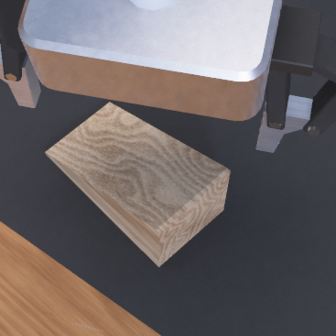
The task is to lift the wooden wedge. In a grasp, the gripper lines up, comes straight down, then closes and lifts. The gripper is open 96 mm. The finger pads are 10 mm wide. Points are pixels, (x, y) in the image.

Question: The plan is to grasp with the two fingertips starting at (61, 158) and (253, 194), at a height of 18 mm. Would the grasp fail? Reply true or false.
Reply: true
